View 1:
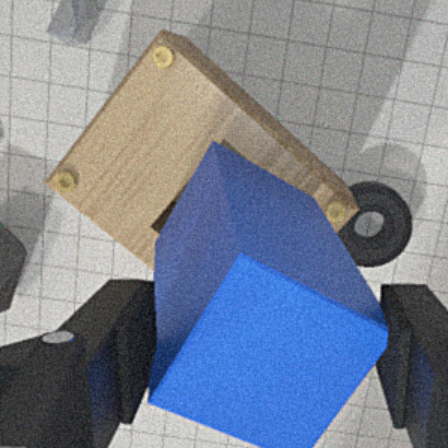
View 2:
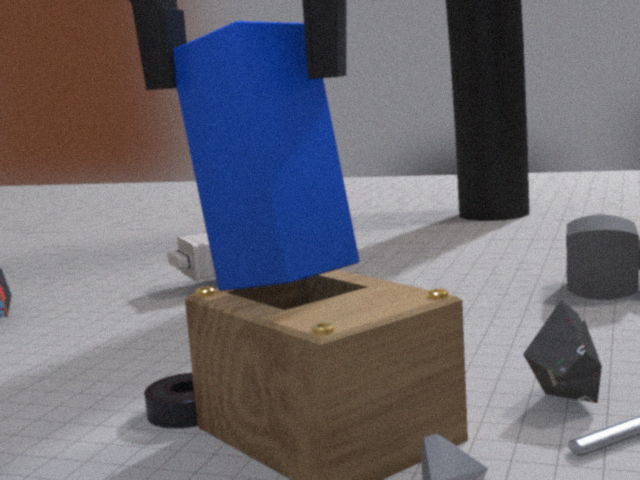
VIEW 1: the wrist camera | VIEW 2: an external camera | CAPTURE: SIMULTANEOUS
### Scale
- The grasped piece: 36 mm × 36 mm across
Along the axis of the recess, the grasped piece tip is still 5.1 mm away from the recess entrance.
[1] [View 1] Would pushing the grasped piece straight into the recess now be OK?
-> No. Swing the grasped piece's back end 8.9° left and 7.5° toward the top of the picture, pivoting on its tip. Turn it 10.2° clockwise, as seen from its back end. Shift the grasped piece 1.6 mm left and 2.0 mm toward the bottom of the picture. Then guide it straight in.
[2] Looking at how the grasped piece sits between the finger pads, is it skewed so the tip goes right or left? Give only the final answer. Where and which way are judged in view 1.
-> left
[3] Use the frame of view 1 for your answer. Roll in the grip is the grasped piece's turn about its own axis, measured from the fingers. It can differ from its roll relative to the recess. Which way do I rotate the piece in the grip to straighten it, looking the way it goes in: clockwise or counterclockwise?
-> counterclockwise
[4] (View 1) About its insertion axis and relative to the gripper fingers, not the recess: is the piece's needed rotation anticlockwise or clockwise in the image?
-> anticlockwise
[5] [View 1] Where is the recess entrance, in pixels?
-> (231, 222)
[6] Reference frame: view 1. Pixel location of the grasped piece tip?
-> (235, 219)
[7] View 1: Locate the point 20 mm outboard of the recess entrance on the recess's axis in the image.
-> (225, 237)
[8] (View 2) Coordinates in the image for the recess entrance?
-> (296, 289)
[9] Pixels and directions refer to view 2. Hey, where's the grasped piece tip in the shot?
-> (289, 277)
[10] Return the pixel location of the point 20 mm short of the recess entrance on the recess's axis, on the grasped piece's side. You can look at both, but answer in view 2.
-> (292, 234)
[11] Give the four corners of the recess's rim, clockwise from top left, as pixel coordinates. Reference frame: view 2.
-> (225, 292), (306, 272), (369, 286), (284, 310)
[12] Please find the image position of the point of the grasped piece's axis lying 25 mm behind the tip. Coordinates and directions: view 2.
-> (275, 208)
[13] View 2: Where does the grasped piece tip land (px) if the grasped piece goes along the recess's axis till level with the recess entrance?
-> (290, 291)
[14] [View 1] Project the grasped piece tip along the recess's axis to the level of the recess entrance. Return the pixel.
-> (236, 215)
